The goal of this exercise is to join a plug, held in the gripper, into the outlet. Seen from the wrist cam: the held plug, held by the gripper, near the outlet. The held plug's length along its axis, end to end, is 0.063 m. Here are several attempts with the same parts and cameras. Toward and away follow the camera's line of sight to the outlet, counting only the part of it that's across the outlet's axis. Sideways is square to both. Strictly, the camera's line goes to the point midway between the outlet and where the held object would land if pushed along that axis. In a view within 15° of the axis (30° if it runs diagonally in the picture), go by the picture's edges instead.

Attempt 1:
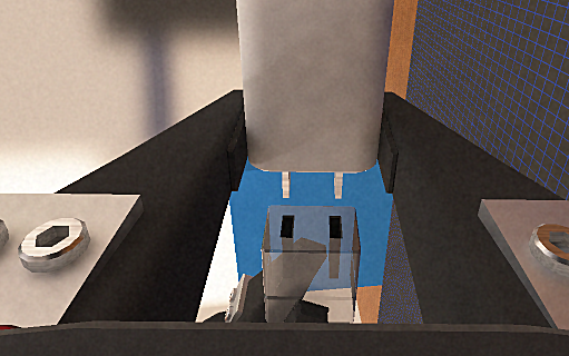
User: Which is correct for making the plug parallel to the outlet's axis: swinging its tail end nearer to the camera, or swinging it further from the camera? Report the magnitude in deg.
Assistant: 0°

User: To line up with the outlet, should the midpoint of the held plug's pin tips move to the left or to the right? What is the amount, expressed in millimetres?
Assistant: 0.0 mm

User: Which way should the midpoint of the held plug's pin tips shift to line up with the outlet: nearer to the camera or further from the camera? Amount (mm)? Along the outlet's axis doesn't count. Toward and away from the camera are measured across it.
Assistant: 0.0 mm

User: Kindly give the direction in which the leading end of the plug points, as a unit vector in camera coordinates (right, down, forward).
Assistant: [-0.02, 0.90, 0.45]

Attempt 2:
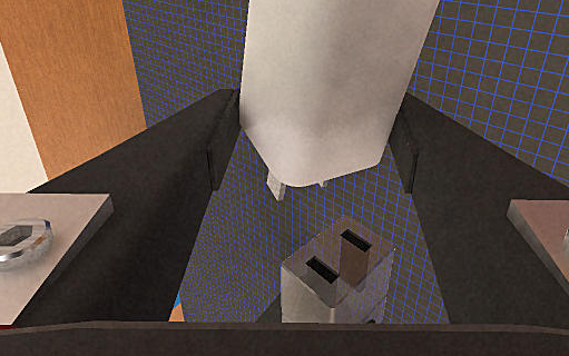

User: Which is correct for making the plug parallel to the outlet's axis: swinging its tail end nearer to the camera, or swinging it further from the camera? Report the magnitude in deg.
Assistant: further, 7°

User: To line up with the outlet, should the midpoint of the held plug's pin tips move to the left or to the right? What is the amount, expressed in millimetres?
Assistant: right, 11.6 mm

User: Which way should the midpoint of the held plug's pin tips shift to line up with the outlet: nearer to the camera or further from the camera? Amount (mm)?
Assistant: nearer, 10.5 mm

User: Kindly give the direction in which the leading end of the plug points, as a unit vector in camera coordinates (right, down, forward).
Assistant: [-0.19, 0.83, 0.53]

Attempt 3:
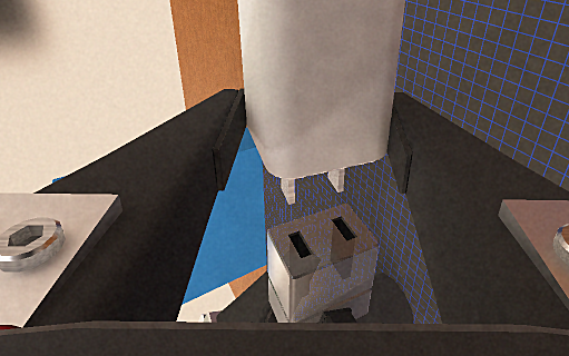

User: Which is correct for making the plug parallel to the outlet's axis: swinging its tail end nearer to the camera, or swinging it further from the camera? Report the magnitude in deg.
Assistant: nearer, 1°

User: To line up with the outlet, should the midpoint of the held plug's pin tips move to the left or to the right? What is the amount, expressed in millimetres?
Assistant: right, 3.4 mm

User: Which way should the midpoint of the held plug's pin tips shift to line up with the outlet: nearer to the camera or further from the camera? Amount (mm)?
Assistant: nearer, 3.7 mm

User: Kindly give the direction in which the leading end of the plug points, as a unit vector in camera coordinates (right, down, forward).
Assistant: [-0.02, 0.90, 0.45]

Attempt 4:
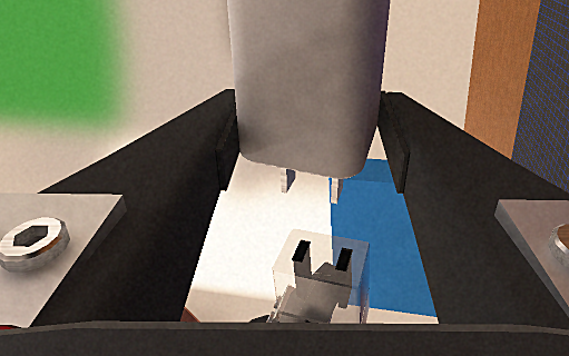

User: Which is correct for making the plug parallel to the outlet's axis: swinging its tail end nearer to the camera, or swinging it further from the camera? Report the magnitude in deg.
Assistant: further, 2°

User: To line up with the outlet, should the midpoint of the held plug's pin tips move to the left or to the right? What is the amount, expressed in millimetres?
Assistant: right, 1.7 mm

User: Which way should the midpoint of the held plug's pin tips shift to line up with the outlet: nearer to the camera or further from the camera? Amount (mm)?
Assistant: further, 2.7 mm

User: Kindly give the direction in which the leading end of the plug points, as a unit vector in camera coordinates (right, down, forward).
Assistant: [-0.02, 0.90, 0.45]

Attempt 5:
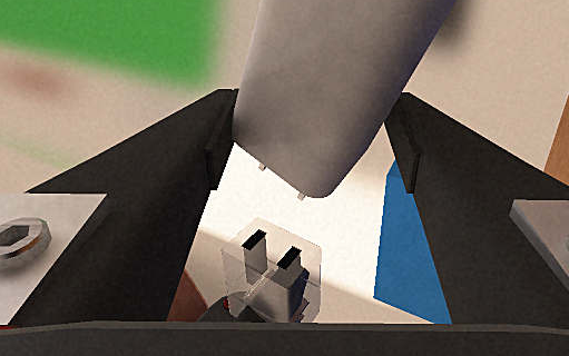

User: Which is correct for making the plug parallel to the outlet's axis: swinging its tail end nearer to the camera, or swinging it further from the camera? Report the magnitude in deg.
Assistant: further, 16°

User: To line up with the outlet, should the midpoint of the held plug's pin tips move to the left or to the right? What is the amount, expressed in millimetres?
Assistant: left, 4.8 mm

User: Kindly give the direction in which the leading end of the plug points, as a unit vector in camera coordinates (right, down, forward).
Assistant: [-0.31, 0.73, 0.61]

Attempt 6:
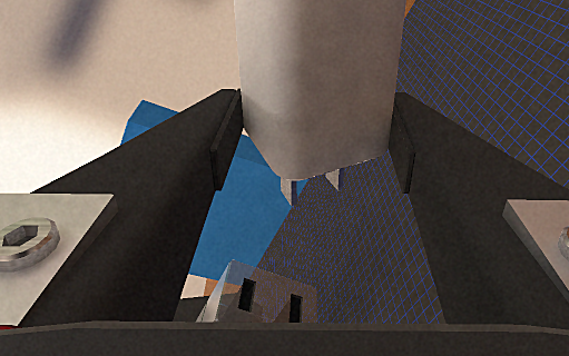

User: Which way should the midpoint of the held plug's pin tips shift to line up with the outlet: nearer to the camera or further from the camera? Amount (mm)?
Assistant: nearer, 13.7 mm

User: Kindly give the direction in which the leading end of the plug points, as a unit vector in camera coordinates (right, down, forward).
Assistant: [-0.02, 0.90, 0.45]

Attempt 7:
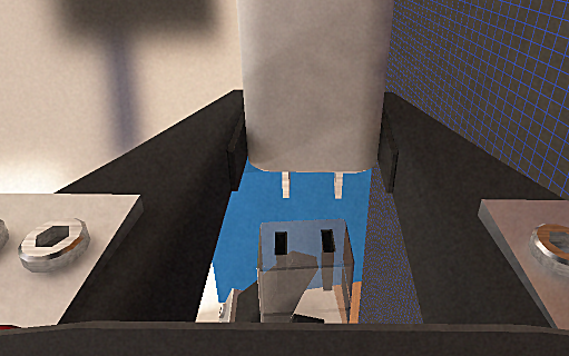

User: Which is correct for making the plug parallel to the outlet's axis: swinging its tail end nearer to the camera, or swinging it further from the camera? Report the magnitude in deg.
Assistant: 0°

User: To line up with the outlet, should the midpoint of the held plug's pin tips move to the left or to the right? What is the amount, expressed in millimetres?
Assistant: left, 1.8 mm

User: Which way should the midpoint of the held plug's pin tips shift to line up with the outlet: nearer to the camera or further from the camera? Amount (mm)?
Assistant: nearer, 0.4 mm

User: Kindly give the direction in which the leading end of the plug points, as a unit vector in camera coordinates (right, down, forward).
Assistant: [-0.02, 0.90, 0.45]

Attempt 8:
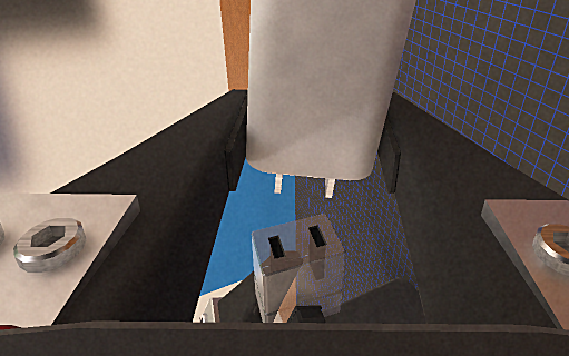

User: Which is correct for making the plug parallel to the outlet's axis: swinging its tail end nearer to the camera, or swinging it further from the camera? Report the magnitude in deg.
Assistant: further, 3°

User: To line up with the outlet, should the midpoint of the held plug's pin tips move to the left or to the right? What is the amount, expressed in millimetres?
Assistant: left, 1.4 mm

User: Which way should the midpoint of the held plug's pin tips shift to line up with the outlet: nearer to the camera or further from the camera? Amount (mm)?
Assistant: further, 4.7 mm

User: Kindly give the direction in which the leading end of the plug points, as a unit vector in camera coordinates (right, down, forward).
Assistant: [-0.12, 0.85, 0.51]
